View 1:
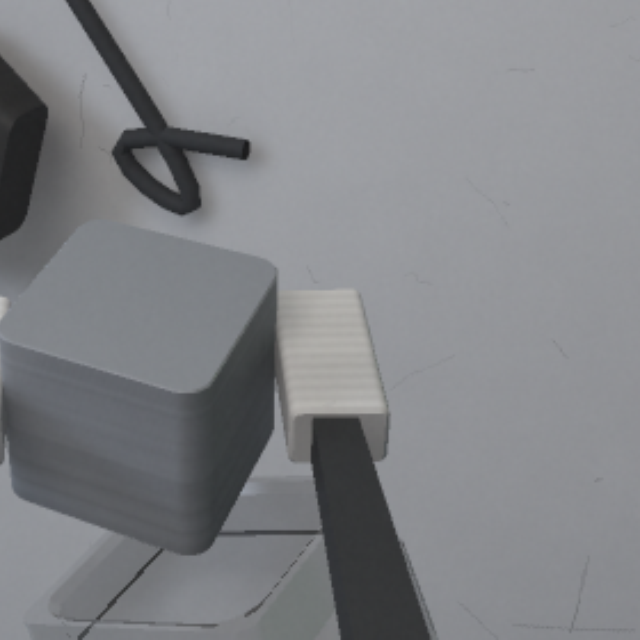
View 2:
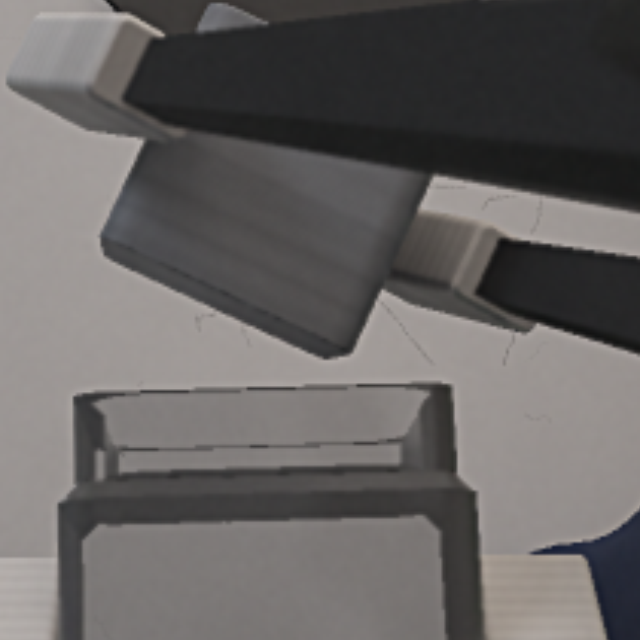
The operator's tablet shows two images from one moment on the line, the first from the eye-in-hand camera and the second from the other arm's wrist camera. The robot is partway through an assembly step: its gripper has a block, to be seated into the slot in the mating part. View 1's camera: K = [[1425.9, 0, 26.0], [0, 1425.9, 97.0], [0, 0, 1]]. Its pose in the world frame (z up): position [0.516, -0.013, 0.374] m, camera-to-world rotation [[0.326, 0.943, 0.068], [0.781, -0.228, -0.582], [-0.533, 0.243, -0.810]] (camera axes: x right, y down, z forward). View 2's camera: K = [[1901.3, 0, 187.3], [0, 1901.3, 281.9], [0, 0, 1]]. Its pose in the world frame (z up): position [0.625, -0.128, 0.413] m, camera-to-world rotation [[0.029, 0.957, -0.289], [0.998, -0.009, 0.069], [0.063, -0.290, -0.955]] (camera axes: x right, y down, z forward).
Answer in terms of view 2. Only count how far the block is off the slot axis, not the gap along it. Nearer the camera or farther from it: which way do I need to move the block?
Nearer the camera.
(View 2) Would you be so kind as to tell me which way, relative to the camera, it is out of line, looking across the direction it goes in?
Away from the camera
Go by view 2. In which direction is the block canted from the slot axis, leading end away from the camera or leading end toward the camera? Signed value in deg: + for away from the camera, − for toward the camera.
9
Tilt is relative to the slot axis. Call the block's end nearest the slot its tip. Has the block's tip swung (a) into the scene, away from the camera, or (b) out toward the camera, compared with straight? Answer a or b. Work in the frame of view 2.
a
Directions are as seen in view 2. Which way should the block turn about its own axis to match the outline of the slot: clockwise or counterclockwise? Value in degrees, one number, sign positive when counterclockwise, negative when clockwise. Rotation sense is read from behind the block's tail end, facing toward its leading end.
-5
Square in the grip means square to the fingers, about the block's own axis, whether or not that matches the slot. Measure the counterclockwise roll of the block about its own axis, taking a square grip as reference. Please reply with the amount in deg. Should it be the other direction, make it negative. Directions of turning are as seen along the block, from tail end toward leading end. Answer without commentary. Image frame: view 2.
-25
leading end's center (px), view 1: (144, 455)
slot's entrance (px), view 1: (196, 547)
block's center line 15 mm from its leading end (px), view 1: (141, 360)
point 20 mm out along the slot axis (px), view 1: (139, 396)
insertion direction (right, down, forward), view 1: [0.35, 0.93, 0.11]
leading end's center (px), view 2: (219, 302)
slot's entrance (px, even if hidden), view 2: (259, 420)
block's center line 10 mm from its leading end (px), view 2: (263, 209)
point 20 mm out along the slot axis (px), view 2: (252, 216)
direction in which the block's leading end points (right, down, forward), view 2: [-0.42, 0.90, -0.07]
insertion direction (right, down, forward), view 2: [0.03, 0.97, -0.24]
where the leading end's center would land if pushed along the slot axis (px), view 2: (223, 422)
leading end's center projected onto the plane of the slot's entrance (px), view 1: (177, 542)
